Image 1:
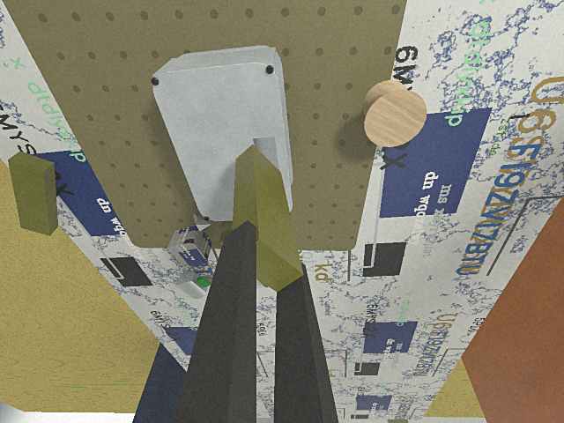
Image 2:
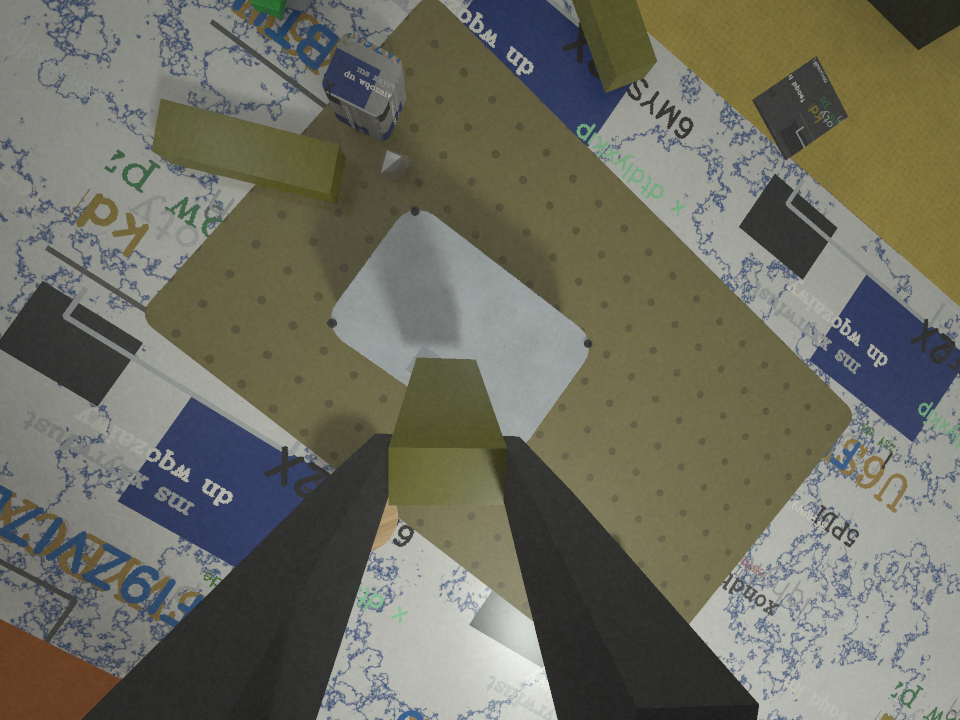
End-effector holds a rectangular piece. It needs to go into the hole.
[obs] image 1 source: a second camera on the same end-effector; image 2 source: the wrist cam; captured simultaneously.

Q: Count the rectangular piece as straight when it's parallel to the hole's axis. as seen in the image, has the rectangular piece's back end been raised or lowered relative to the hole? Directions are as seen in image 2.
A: it's been lowered.
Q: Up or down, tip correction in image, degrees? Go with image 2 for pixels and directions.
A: Down 10°
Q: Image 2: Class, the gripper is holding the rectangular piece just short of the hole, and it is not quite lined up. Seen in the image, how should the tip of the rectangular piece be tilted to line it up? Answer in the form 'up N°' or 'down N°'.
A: down 10°
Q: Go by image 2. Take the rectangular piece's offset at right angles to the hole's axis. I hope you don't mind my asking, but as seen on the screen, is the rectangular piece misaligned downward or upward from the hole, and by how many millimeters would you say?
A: Upward, 1.0 mm
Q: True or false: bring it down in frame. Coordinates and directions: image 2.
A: True
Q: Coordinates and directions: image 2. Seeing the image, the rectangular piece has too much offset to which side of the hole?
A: The right
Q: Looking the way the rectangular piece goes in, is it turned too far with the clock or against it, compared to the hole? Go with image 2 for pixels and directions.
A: Against it
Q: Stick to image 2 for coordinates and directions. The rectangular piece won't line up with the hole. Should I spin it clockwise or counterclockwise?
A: Spin it 34° clockwise.
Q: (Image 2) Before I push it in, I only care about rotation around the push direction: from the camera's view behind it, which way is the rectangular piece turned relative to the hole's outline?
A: Counterclockwise
